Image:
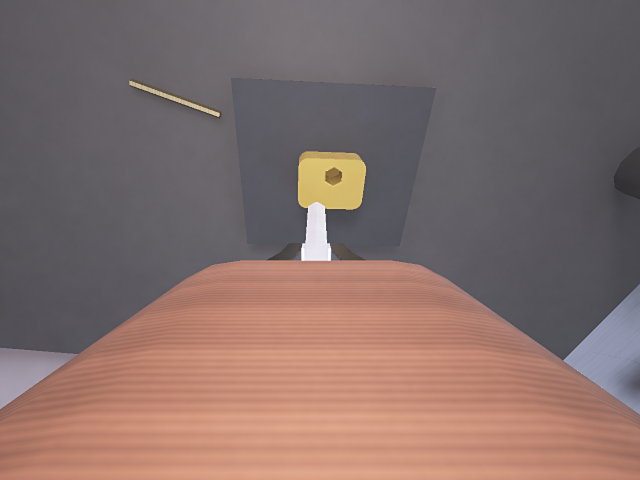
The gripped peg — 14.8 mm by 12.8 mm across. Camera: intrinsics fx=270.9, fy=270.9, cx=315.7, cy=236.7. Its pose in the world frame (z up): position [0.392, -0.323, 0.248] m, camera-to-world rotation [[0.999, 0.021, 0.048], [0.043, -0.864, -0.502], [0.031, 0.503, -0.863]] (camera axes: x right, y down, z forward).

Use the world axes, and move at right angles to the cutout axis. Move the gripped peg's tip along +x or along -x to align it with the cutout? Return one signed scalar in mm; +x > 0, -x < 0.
13
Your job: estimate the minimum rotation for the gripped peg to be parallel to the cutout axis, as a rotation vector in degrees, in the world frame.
[0, 2, 0]
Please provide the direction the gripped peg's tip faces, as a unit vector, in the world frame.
[0.04, 0.00, -1.00]
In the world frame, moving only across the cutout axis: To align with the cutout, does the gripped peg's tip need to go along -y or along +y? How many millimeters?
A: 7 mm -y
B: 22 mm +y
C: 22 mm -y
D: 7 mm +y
B
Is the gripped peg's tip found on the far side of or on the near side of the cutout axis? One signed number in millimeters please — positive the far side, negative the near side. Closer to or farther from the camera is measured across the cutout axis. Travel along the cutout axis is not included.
19
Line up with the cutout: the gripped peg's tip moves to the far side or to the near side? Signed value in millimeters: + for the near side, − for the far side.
19
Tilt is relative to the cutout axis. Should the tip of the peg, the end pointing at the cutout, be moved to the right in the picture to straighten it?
No
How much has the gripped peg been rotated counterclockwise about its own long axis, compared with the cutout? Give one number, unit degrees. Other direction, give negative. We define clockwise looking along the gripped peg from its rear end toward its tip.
2
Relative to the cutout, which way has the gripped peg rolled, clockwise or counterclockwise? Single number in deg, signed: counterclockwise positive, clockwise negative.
2
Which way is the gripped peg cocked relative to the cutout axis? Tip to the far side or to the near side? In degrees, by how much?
0 degrees
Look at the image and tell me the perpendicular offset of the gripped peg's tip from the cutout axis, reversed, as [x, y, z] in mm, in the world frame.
[13.2, 22.1, 0.0]
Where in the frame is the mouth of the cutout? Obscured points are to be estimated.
[333, 177]
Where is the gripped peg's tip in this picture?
[316, 210]
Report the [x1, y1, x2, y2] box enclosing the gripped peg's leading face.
[308, 202, 324, 218]
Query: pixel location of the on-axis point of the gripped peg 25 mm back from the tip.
[316, 225]
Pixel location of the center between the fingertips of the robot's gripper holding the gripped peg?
[316, 256]
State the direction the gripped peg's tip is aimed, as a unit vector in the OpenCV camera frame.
[0.00, -0.50, 0.87]
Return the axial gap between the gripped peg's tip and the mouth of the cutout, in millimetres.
15
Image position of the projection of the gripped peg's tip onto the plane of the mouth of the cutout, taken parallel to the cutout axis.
[315, 202]
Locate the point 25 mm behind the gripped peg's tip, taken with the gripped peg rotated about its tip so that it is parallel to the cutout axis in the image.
[317, 225]
